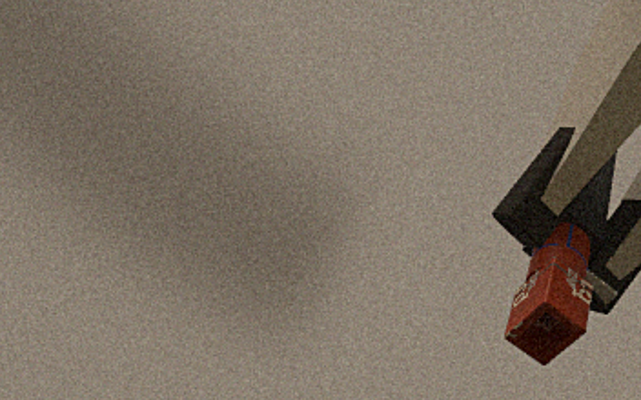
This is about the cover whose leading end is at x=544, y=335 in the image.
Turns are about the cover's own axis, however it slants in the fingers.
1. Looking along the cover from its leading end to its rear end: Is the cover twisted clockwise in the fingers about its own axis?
no
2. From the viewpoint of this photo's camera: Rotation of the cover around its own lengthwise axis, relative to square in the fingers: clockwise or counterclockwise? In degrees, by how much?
counterclockwise, 11 deg
